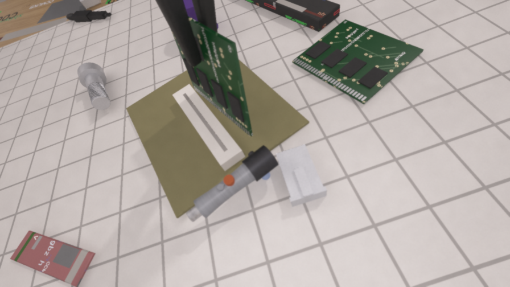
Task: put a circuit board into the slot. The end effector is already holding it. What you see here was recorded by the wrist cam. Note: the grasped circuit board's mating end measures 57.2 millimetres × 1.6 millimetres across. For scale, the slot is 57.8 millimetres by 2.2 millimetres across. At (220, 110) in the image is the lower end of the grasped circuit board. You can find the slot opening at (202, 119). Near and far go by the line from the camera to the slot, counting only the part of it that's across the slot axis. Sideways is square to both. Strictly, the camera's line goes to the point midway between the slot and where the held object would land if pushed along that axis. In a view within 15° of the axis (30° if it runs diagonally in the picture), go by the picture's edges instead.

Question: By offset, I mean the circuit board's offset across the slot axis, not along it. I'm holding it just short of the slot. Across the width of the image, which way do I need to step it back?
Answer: To the left.
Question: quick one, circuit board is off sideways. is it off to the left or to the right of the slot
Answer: to the right
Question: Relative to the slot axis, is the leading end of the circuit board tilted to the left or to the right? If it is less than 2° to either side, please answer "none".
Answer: Left
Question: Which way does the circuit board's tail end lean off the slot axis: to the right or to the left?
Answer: Right
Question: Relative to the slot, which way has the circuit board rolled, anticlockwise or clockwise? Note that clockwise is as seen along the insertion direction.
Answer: Anticlockwise
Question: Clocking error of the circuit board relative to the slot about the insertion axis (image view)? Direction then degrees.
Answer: CCW 8 deg
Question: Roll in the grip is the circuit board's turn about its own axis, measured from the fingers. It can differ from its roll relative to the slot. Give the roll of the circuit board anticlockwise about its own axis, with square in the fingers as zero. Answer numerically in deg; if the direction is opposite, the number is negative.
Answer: 0
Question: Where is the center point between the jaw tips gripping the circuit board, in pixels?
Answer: (204, 55)
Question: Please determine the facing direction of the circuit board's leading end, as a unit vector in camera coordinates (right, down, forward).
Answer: [0.11, 0.60, 0.79]
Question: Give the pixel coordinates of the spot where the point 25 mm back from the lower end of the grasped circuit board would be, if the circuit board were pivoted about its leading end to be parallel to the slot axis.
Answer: (204, 79)
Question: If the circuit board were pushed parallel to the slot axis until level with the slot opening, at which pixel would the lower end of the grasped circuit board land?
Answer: (221, 111)
